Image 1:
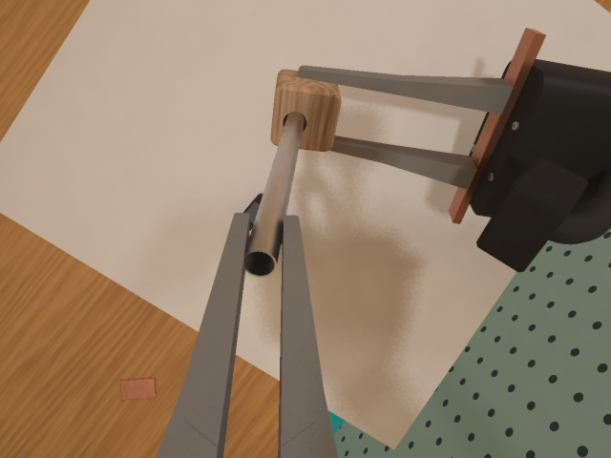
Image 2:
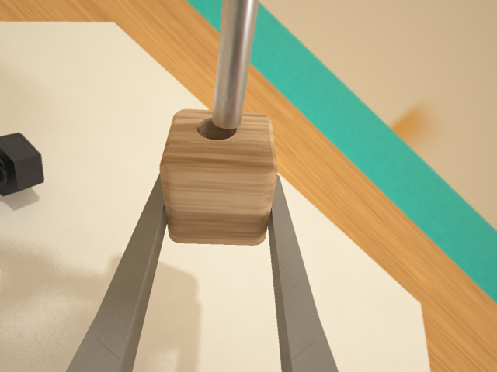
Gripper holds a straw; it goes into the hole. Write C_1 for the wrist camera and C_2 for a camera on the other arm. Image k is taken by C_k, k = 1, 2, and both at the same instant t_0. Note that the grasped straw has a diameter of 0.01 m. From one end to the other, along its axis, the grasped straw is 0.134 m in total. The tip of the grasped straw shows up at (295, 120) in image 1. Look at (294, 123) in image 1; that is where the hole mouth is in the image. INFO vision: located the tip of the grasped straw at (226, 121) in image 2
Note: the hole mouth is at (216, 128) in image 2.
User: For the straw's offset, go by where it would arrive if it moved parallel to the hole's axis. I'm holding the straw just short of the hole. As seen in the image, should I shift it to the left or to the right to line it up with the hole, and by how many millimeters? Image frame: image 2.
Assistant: To the left, 3.3 mm
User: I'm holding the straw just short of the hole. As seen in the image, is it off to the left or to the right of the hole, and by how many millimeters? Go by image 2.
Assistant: To the right, 3.3 mm
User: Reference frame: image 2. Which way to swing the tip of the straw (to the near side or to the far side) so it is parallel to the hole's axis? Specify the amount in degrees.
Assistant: Far side, 4°
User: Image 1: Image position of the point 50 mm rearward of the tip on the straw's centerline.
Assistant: (287, 153)
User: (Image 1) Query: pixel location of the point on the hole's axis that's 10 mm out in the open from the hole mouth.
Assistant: (294, 130)
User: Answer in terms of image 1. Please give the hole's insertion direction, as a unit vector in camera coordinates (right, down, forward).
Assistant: [-0.02, -0.59, 0.81]
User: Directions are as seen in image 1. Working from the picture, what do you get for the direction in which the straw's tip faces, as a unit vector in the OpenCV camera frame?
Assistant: [0.05, -0.52, 0.85]
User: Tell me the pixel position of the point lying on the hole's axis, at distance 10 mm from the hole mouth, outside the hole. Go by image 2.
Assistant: (217, 103)
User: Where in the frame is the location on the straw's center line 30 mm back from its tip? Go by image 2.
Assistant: (237, 31)
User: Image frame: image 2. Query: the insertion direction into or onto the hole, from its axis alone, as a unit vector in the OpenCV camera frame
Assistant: [-0.09, 0.73, 0.67]
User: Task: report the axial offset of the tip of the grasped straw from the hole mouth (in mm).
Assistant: 3.0 mm
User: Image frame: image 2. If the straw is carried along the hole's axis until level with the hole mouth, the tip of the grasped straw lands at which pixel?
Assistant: (226, 128)
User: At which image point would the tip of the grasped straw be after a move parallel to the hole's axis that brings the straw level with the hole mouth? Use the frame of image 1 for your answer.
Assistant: (295, 118)
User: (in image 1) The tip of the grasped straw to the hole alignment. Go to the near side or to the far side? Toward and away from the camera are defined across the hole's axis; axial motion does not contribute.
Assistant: Far side
